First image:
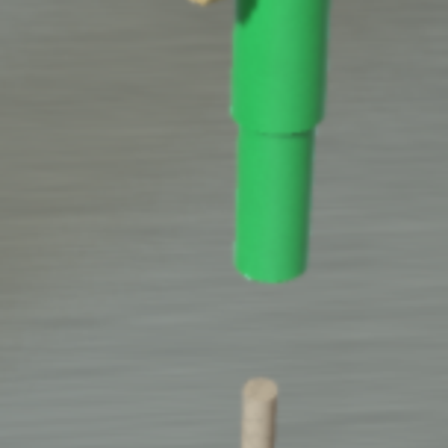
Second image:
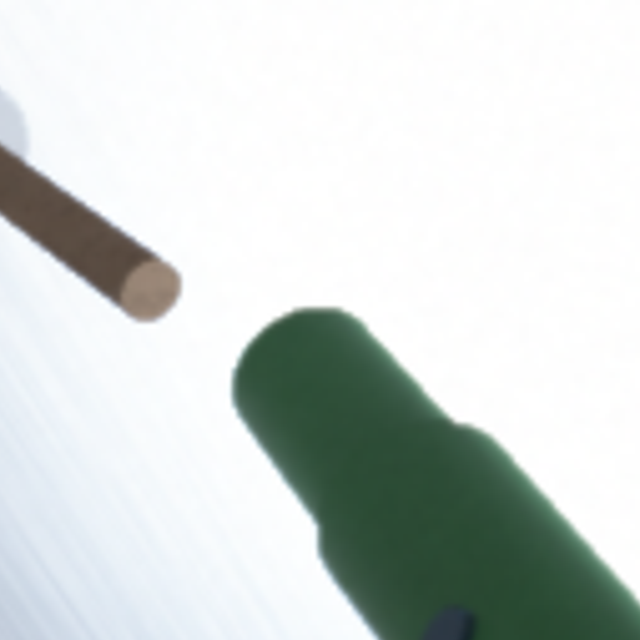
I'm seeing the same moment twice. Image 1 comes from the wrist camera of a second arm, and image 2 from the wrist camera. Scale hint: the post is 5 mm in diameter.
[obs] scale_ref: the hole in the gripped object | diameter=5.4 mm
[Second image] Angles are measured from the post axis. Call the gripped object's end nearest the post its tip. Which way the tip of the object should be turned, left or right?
It should be turned to the left.

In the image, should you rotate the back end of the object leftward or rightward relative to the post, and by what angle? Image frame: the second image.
Rightward, 7°

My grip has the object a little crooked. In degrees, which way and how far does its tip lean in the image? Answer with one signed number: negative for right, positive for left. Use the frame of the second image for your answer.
-7°

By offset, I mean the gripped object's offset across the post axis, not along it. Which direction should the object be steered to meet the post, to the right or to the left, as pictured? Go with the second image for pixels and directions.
It should be steered to the left.

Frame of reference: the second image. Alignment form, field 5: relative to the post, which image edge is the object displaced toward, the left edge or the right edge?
Right edge

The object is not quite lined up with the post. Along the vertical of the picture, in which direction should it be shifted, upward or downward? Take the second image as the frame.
Downward

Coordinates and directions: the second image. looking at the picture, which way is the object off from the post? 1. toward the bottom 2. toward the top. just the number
2

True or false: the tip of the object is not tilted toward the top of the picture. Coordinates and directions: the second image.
False

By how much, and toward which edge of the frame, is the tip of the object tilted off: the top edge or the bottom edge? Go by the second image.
4° toward the top edge

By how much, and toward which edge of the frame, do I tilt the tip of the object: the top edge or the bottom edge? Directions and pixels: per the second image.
4° toward the bottom edge
